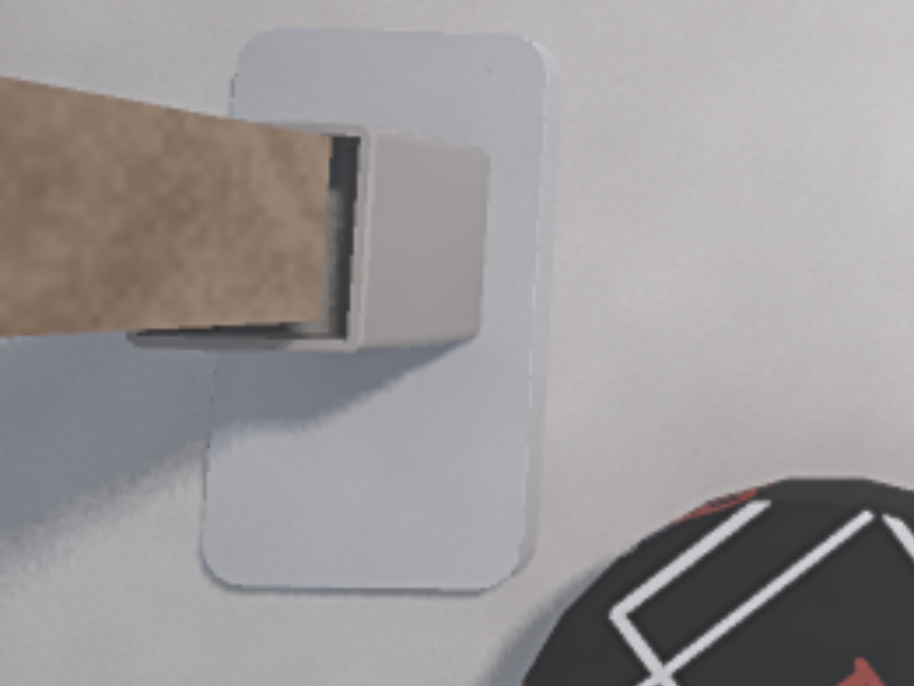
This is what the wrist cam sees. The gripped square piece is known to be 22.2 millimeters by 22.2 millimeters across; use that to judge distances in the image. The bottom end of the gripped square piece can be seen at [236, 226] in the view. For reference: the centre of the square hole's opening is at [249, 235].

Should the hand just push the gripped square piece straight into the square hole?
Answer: Yes. It's lined up and straight, so guide it straight in.
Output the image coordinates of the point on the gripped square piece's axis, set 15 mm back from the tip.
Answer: [128, 220]
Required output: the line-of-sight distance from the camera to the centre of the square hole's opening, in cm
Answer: 17.3 cm
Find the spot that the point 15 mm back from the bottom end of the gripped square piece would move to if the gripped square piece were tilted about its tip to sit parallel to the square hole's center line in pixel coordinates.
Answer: [128, 220]
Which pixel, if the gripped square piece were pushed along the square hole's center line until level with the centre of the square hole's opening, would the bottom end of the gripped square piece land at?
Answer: [249, 227]
